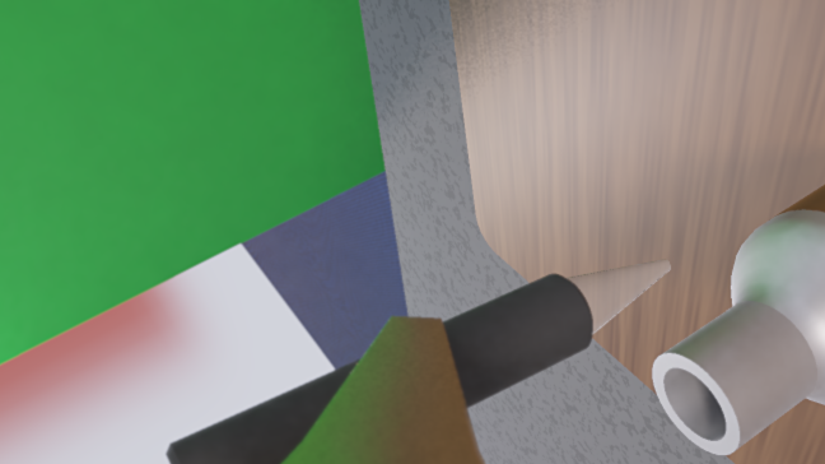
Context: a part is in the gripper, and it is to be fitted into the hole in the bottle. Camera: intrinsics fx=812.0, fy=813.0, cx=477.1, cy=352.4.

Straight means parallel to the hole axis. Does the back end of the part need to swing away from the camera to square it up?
Yes

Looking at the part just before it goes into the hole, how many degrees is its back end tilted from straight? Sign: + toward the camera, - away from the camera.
+5.0°

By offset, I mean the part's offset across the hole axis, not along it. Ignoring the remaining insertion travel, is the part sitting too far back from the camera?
No.

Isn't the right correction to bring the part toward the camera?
No

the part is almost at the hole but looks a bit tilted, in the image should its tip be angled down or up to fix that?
its tip should be angled up.

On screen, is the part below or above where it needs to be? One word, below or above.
above

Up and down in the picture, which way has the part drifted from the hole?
Up

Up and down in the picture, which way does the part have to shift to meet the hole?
Down
